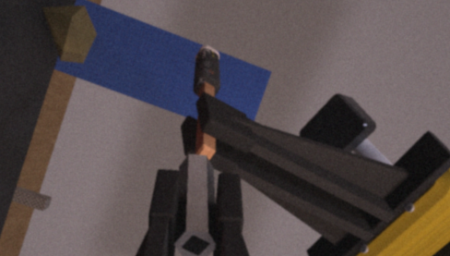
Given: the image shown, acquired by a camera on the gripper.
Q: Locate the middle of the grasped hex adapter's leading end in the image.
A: x=196, y=166
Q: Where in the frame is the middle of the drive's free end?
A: x=205, y=154
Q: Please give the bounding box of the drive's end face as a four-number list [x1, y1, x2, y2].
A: [196, 146, 214, 161]
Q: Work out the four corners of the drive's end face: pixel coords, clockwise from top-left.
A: x=203, y=146, x=214, y=152, x=207, y=161, x=196, y=156
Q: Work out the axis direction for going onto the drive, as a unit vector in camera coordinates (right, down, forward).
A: [0.01, -0.56, 0.83]
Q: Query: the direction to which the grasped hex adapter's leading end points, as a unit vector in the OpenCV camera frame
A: [-0.01, -0.59, 0.81]
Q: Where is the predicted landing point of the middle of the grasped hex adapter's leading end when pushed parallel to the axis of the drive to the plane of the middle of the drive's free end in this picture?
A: x=197, y=154
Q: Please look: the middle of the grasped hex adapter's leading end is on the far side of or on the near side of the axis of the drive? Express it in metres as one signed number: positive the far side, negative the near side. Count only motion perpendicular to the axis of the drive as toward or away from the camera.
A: 0.000
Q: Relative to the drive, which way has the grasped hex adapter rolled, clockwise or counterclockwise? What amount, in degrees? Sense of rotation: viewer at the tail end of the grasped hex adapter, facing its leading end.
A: clockwise, 3°
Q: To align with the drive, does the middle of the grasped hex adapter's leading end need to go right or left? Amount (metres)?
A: right, 0.003 m
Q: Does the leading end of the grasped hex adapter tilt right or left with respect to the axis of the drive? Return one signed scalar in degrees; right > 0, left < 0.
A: -1
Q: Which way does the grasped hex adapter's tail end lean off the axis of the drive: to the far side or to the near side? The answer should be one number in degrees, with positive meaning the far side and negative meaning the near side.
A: 2
